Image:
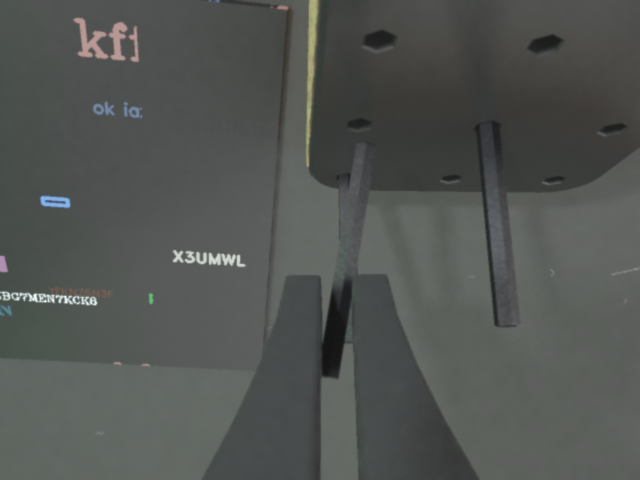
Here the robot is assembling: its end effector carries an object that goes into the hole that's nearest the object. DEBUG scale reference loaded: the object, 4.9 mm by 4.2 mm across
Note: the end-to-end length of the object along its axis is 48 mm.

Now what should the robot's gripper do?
Tilt the object's tail end 10.7° to the right and 4.5° toward the viewer, pivoting on its tip. Twist it 4.6° clockwise, as seen from its tail end. Move the object 1.4 mm to the left. Then guide it straight in.
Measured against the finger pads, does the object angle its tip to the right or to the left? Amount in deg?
Right, 10.4°
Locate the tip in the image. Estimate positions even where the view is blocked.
(366, 145)
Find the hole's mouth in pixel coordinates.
(359, 125)
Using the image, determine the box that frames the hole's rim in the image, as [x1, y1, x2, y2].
[347, 119, 371, 131]
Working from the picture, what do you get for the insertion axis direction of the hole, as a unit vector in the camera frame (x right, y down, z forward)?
[-0.01, -0.96, 0.29]
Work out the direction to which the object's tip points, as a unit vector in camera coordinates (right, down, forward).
[0.17, -0.97, 0.19]
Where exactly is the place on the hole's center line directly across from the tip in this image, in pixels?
(359, 144)
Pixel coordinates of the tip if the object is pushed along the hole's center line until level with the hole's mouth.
(365, 125)
